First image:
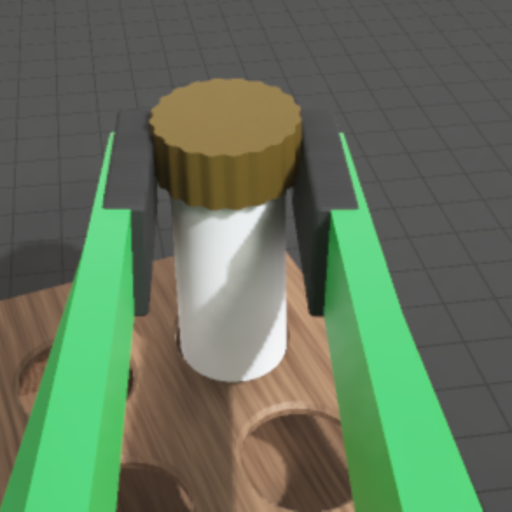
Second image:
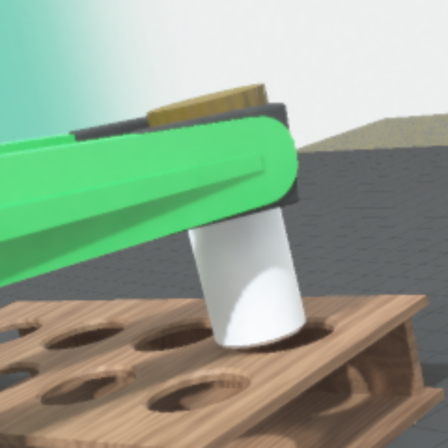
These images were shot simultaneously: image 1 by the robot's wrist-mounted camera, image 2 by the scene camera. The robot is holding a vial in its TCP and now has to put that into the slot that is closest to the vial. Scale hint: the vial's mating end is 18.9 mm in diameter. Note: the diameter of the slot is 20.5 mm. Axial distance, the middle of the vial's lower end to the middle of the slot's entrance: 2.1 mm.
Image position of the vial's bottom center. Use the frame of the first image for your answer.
[233, 346]
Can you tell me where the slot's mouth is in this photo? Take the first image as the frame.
[230, 332]
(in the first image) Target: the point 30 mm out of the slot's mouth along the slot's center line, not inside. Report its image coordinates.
[231, 201]
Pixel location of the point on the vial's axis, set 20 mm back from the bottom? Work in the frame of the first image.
[230, 259]
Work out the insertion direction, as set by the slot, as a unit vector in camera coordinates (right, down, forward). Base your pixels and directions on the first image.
[0.01, 0.87, 0.50]
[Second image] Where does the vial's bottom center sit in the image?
[261, 334]
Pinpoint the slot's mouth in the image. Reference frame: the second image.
[285, 334]
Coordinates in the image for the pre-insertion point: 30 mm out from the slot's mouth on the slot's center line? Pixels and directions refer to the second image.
[255, 194]
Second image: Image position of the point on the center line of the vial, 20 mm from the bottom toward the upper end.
[239, 240]
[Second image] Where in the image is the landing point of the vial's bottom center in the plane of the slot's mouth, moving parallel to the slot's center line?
[263, 343]
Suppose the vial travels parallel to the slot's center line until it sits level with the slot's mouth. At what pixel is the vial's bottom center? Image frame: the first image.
[233, 354]
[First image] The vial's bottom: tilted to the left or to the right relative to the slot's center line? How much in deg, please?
2° right
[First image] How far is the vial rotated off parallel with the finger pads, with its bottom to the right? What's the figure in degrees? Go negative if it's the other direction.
2
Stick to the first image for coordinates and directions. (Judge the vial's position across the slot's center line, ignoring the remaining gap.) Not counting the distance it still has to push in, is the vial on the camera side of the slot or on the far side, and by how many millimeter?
On the camera side, 6 mm.
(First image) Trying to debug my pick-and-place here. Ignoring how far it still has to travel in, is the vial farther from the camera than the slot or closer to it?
Closer
